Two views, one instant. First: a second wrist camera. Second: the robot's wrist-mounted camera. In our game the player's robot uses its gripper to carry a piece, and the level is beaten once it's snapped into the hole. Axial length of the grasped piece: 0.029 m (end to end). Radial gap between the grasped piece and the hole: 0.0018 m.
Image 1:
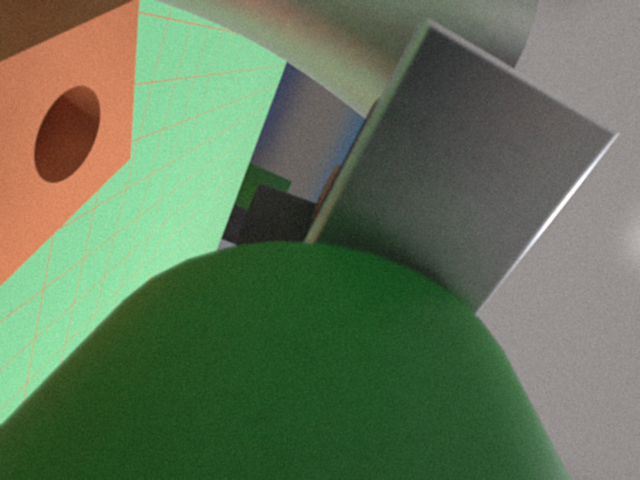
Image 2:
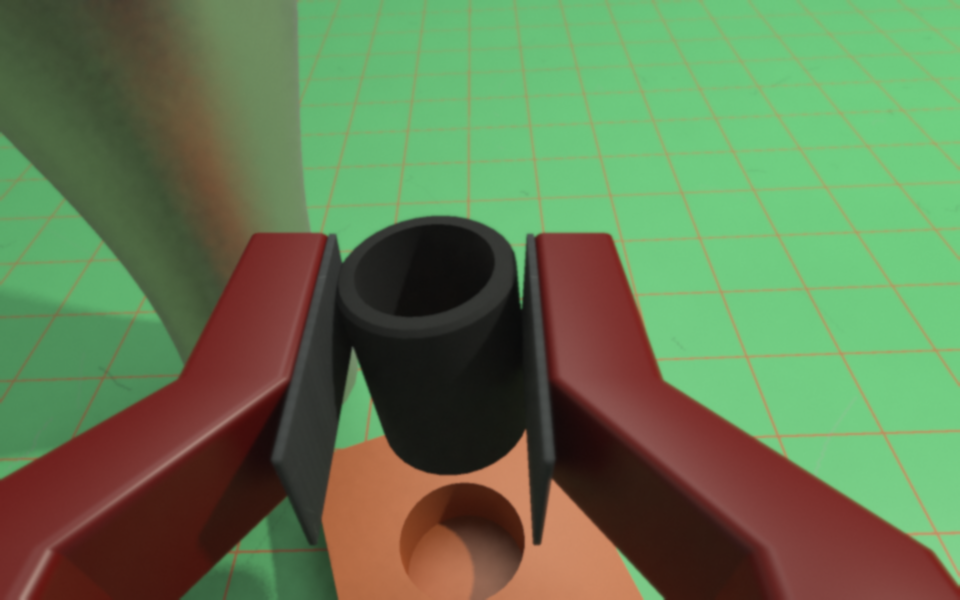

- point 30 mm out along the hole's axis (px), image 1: (184, 184)
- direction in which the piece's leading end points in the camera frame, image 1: [-0.94, -0.32, -0.14]
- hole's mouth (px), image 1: (70, 135)
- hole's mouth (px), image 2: (462, 539)
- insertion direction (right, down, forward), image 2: [0.04, 0.71, 0.70]
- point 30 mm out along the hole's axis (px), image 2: (451, 462)
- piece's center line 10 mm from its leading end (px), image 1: (282, 235)
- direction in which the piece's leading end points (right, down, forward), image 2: [0.11, 0.73, 0.68]
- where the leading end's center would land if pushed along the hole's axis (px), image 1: (62, 145)
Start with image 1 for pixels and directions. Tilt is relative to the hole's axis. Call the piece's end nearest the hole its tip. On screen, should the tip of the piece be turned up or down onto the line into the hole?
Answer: up
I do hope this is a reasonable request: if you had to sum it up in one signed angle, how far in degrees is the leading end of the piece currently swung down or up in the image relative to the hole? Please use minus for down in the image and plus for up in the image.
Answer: -4°
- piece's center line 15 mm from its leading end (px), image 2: (441, 342)
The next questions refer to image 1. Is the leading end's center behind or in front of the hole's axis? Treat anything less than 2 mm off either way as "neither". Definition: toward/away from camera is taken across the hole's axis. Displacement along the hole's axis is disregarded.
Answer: neither
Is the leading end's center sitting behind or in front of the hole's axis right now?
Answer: in front
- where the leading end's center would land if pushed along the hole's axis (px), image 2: (472, 550)
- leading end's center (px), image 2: (456, 410)
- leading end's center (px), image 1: (246, 223)
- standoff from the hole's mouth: 49 mm
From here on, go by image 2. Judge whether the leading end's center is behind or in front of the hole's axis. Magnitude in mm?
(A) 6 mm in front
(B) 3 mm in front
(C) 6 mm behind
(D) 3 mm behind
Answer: B
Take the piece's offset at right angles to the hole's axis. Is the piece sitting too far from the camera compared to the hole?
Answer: No
